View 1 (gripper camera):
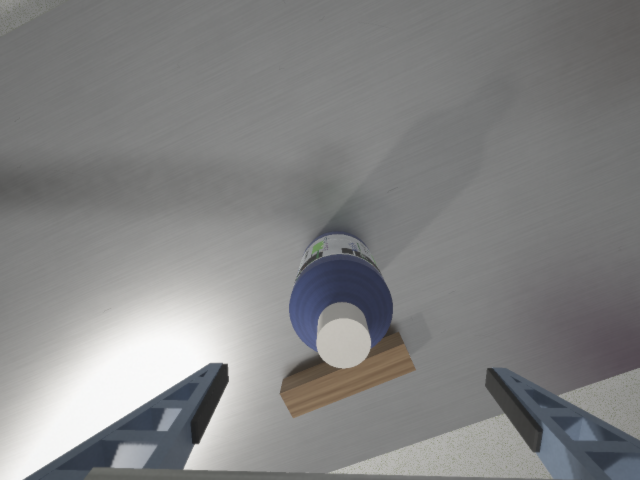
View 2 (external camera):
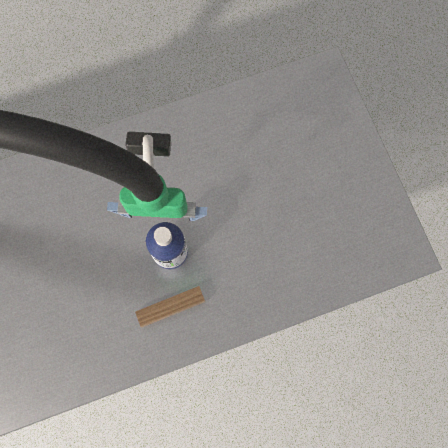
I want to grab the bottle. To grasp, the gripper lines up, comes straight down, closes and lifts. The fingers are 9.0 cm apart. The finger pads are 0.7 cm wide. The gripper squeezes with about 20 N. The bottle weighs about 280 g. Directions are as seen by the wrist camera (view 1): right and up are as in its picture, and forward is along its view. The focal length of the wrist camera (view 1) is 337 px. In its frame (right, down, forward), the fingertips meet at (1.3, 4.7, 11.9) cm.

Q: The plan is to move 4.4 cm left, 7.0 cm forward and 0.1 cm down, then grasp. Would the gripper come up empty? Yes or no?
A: Yes

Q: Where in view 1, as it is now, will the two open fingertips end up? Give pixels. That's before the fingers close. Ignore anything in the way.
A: (184, 324) and (344, 327)
